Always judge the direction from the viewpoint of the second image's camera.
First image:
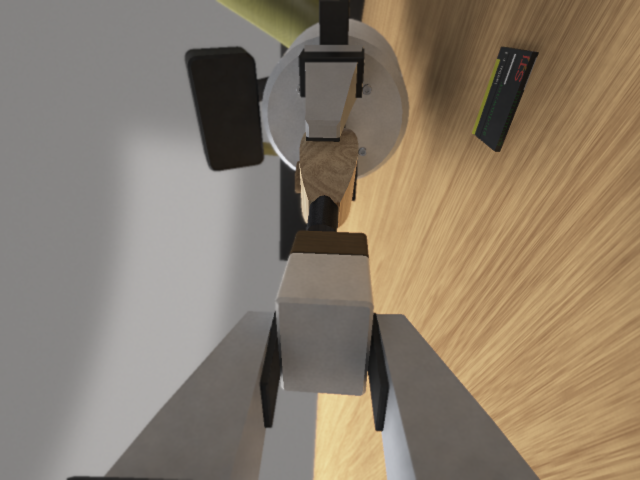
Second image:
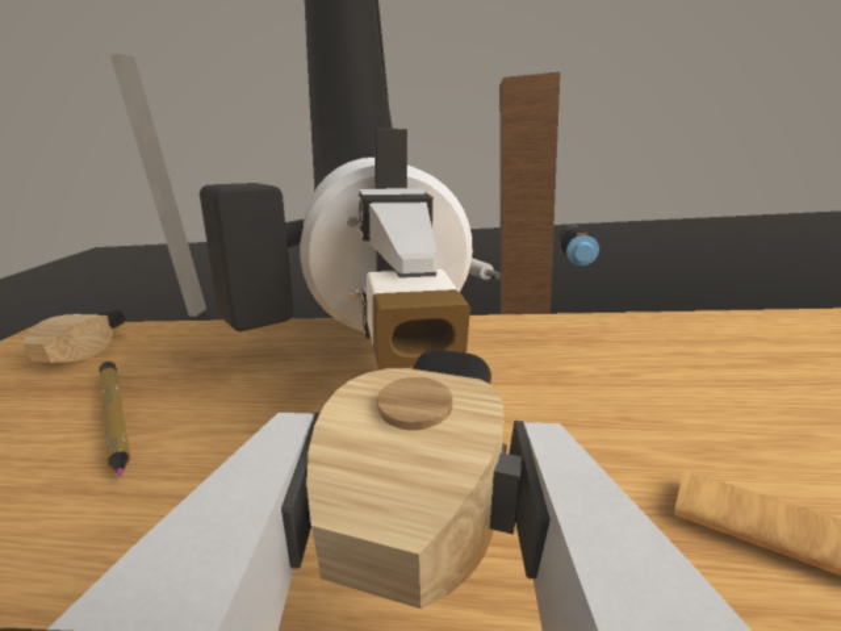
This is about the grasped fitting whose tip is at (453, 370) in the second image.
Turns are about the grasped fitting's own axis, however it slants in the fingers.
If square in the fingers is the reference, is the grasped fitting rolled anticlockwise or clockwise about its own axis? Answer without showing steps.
Anticlockwise
